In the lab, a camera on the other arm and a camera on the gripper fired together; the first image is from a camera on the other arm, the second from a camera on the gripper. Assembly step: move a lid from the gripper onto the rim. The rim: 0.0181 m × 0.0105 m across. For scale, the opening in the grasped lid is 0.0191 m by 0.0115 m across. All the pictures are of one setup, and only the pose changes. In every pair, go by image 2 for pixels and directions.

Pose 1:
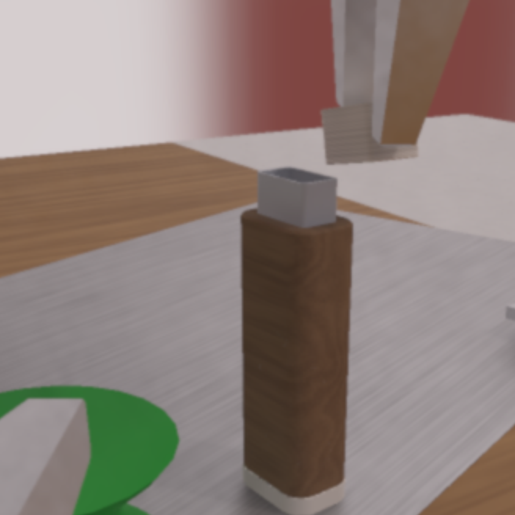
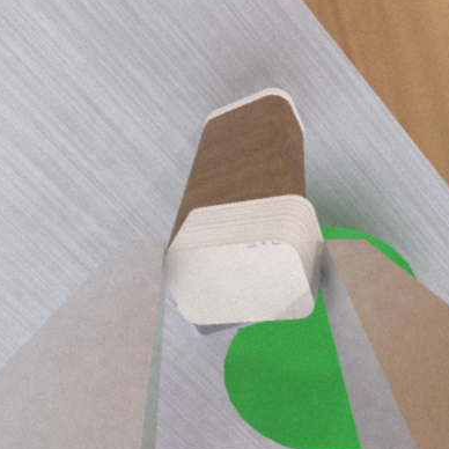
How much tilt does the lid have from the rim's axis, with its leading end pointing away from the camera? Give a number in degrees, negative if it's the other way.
-5
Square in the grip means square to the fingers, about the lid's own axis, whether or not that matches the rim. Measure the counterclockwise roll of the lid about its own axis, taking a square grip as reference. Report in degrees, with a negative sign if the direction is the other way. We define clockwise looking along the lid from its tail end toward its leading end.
20
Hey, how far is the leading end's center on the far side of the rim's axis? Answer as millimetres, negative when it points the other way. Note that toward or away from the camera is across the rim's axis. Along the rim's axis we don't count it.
-17
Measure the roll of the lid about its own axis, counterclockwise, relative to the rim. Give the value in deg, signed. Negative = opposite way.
-7
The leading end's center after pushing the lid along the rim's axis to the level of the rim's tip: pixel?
(256, 225)
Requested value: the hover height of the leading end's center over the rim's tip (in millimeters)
3 mm

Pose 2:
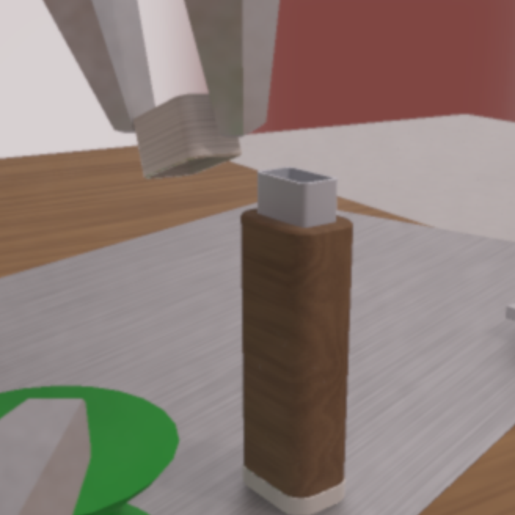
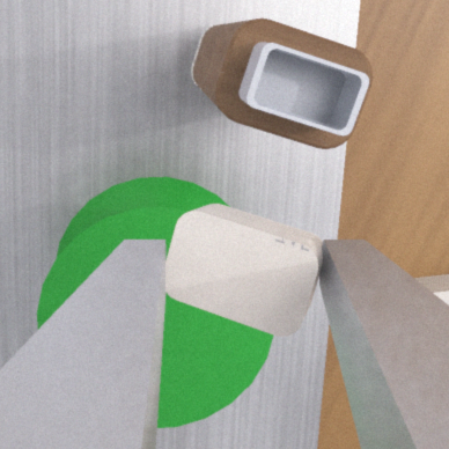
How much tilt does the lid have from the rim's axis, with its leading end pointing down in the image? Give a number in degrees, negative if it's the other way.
9
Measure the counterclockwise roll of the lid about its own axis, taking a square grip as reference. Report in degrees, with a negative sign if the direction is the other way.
-16
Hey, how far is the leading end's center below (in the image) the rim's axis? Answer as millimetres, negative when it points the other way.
26
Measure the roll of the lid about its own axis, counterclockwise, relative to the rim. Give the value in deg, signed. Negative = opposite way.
3
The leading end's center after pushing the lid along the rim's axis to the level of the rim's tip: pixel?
(249, 248)
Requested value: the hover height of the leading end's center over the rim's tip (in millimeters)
5 mm

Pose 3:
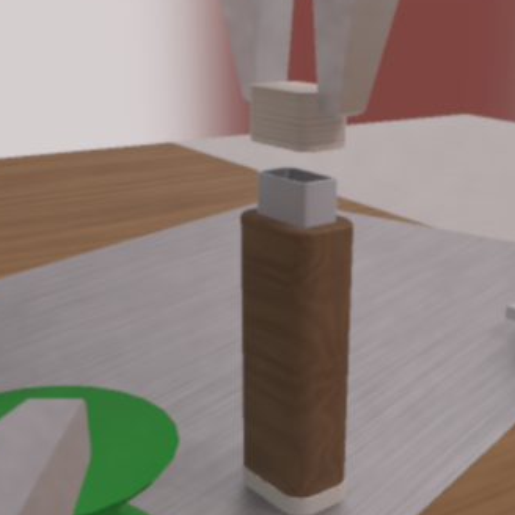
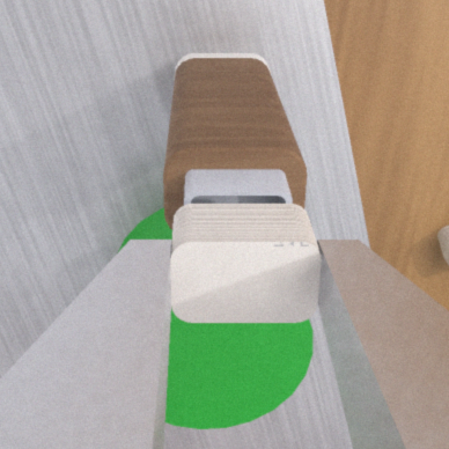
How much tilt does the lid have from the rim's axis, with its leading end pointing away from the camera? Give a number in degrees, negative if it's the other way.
0
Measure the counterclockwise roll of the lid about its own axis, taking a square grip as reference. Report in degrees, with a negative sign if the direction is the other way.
0
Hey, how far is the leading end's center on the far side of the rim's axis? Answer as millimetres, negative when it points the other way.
0
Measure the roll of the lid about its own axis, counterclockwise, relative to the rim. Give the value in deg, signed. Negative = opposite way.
0
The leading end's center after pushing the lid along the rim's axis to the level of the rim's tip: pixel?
(237, 220)
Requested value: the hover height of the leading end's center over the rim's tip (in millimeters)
7 mm

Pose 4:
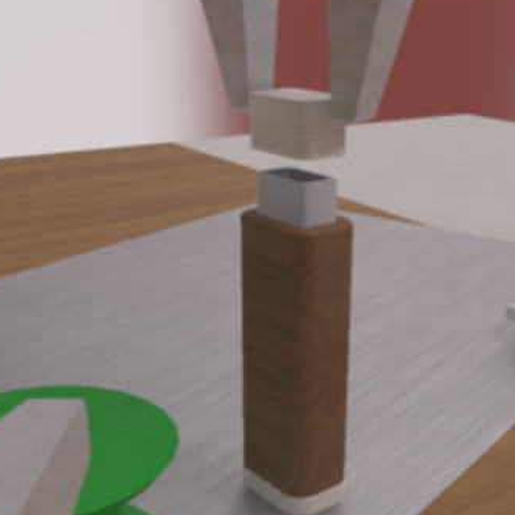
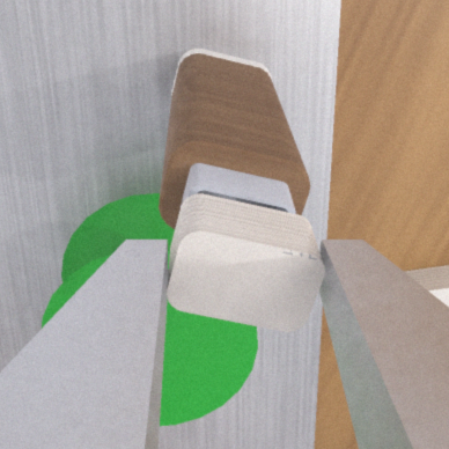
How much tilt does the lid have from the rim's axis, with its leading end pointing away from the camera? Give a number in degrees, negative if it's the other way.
0
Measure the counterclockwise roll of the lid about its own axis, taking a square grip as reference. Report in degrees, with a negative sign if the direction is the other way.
-14
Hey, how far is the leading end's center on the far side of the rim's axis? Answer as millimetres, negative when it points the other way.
0
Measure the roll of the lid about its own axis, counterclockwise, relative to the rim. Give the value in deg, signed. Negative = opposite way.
0
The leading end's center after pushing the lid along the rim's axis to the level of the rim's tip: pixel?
(238, 225)
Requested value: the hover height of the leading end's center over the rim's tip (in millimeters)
5 mm

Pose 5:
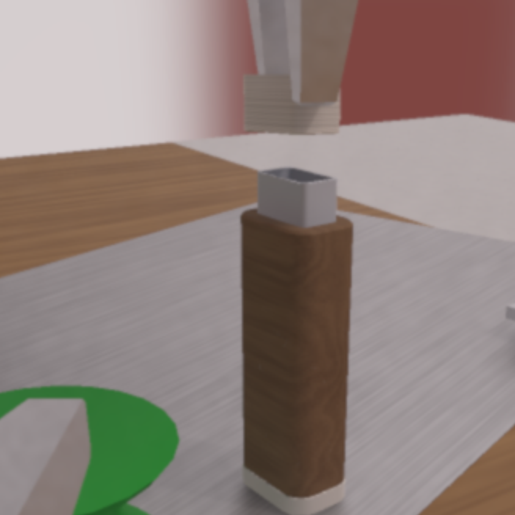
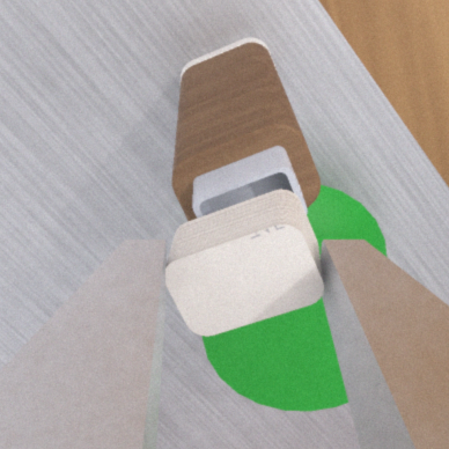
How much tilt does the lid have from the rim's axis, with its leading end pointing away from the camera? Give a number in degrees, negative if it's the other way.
2
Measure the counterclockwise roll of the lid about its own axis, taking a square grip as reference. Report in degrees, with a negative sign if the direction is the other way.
24
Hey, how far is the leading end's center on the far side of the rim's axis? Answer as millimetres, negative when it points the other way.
1
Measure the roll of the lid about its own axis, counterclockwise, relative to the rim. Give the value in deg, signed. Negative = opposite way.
1
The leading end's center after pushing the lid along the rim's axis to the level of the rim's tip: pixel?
(242, 215)
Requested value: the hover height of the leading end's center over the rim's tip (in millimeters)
9 mm

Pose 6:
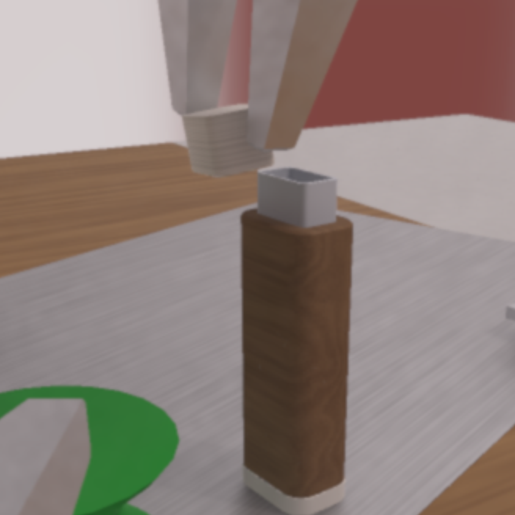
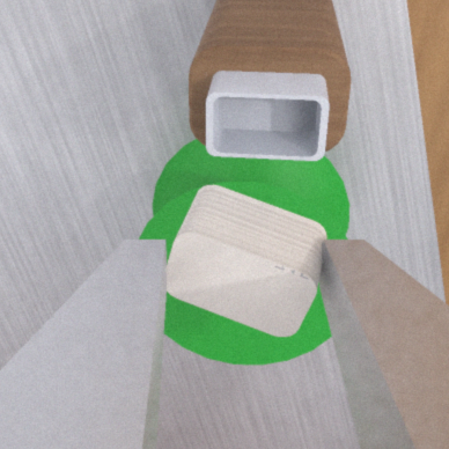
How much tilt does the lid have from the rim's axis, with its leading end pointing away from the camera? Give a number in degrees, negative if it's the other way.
-6
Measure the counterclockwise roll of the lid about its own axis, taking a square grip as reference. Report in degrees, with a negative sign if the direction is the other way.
-14
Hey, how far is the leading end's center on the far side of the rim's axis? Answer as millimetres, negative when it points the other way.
17
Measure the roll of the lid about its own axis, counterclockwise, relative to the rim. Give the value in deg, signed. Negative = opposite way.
-15
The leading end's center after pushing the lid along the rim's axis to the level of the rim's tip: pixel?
(255, 223)
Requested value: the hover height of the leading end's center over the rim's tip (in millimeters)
3 mm
